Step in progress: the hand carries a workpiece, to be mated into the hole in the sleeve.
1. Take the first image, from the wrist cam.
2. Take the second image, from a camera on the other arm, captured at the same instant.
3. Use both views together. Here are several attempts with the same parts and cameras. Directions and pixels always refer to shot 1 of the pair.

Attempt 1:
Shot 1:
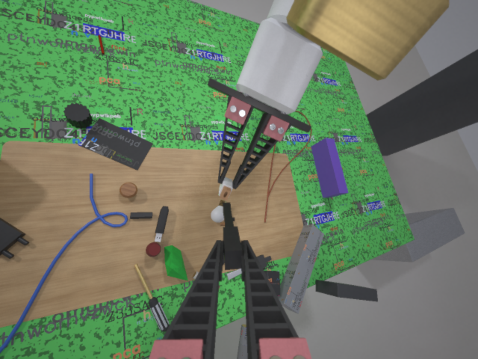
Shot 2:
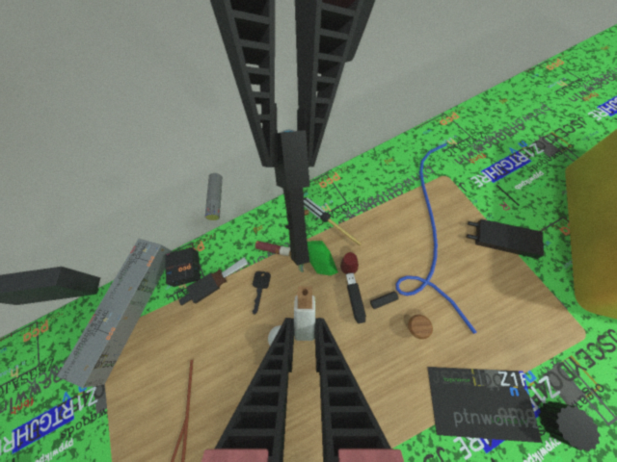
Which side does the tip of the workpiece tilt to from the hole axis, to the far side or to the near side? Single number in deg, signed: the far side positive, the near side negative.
-2

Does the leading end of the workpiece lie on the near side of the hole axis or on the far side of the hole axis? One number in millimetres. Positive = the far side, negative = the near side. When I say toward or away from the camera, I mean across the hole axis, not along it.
2.8

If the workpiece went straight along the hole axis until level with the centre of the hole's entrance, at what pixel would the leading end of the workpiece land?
[226, 197]

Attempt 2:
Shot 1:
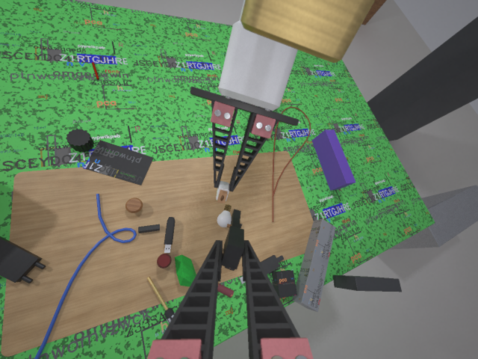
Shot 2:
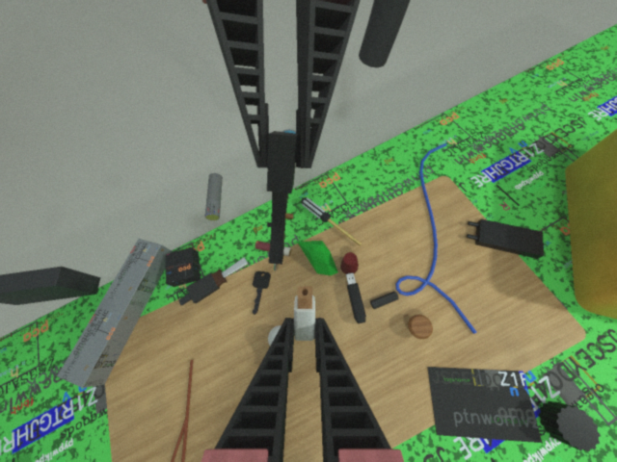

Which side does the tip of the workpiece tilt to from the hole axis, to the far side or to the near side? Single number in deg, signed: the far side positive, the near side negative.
6

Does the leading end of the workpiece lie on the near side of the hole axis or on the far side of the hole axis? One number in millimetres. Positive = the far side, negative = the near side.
7.8

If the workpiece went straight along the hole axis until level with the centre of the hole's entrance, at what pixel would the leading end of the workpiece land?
[236, 205]

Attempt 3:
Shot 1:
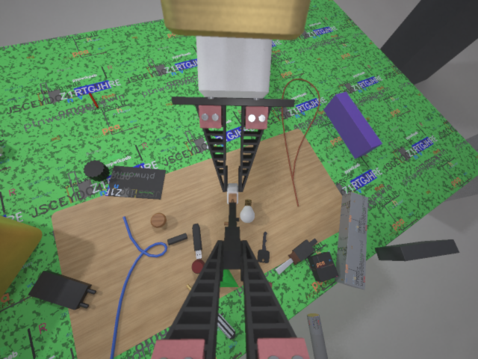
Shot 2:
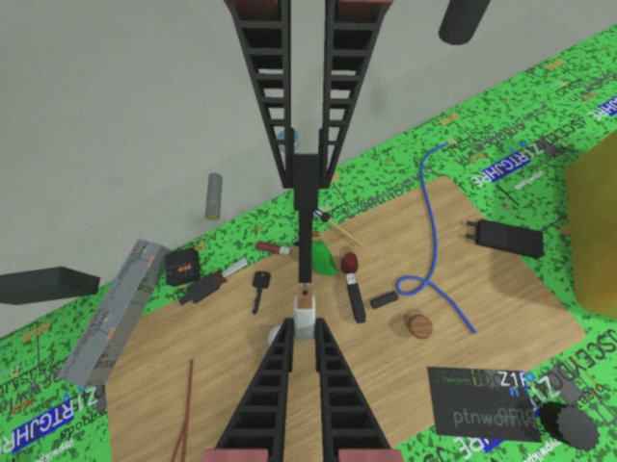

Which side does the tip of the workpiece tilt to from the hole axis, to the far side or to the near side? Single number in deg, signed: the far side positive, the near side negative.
0

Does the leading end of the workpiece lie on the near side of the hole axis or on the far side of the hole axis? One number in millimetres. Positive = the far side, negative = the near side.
0.0

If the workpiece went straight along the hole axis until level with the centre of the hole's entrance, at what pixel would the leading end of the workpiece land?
[232, 201]
